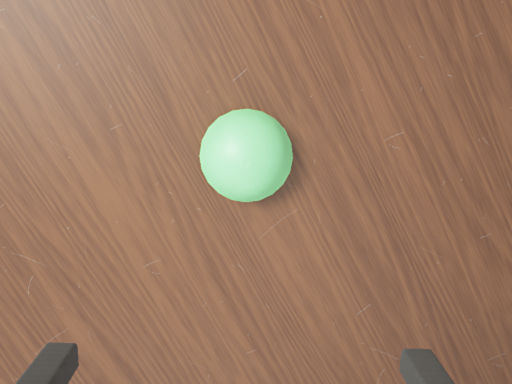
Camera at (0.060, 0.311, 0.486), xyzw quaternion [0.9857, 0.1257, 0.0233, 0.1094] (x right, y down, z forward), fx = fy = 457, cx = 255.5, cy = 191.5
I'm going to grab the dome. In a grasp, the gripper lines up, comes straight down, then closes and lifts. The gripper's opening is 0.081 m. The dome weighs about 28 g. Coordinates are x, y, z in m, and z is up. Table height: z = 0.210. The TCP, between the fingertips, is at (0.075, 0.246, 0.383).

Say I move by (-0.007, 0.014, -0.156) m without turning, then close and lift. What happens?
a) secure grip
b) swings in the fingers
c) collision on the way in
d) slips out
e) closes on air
d
